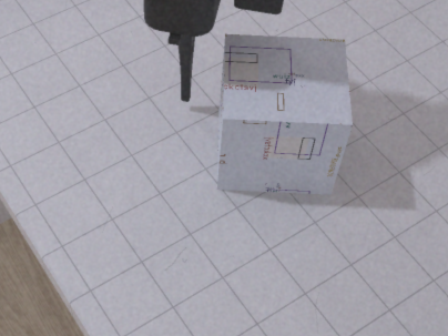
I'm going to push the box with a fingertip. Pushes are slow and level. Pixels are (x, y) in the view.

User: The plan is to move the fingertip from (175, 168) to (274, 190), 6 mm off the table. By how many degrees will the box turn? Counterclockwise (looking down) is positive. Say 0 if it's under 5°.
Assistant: 37
